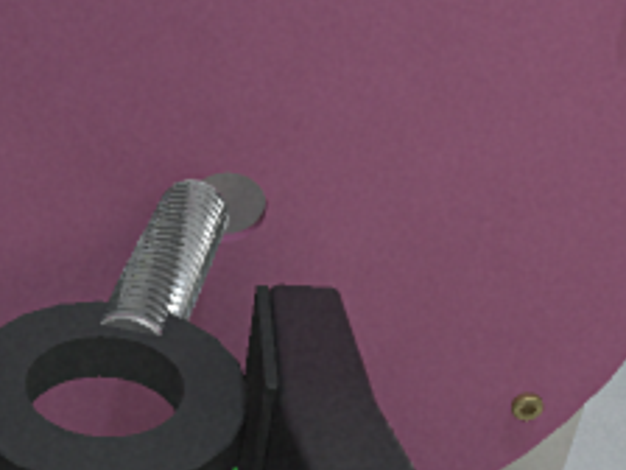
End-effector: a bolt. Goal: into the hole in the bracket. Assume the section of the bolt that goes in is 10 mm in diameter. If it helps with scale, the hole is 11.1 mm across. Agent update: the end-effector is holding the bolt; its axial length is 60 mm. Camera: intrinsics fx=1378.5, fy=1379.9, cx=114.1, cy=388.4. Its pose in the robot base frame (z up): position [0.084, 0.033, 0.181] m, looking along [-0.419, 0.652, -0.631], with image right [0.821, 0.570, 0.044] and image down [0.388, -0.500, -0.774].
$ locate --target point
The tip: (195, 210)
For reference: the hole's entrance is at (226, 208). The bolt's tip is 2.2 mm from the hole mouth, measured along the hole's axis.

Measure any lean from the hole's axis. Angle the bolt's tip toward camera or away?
toward
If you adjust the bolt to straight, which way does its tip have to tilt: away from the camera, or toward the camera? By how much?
Toward the camera, 2 degrees
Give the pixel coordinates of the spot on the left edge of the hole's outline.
(185, 210)
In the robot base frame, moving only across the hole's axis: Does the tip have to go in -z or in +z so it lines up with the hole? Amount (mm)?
-z, 0.8 mm
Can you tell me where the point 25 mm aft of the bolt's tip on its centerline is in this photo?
(147, 312)
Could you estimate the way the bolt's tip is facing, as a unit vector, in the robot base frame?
[-0.32, 0.95, 0.00]
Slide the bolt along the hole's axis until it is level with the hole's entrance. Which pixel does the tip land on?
(194, 201)
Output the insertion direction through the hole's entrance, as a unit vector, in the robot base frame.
[-0.55, 0.84, 0.00]
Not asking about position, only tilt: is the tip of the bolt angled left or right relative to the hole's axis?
right
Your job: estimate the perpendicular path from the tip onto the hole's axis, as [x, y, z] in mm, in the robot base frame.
[3.6, 2.4, -0.8]
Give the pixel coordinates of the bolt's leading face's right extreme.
(229, 212)
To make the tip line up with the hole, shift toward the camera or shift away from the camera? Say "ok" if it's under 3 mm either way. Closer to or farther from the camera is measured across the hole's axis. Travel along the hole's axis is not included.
ok
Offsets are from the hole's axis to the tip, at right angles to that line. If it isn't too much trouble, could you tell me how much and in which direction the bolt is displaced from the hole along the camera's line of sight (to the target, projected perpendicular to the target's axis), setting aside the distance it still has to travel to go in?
1.4 mm toward the camera
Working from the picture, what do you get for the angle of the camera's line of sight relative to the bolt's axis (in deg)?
33°
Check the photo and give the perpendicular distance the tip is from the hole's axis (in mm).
4.4 mm
